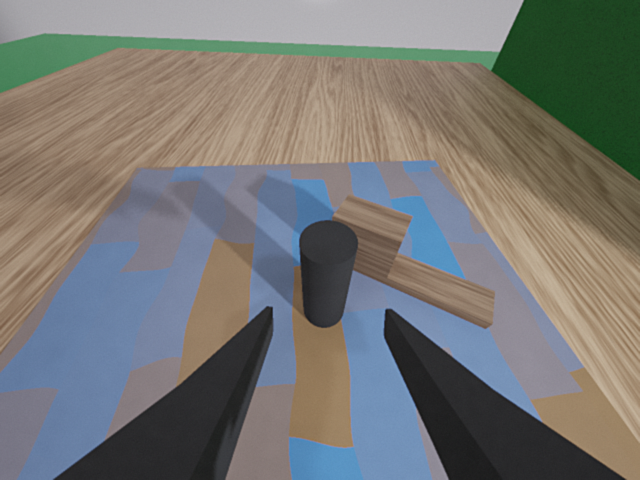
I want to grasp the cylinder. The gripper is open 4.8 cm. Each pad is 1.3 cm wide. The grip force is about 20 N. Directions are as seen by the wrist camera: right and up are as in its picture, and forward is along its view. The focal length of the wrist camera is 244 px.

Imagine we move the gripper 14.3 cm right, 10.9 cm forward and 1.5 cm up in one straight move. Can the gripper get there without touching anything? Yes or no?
Yes

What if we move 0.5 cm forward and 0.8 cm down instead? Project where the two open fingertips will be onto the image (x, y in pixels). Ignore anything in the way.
[275, 334] and [381, 336]

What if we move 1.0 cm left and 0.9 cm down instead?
[249, 339] and [360, 341]

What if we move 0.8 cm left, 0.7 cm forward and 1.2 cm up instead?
[259, 289] and [363, 291]

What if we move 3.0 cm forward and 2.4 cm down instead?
[283, 344] and [369, 345]
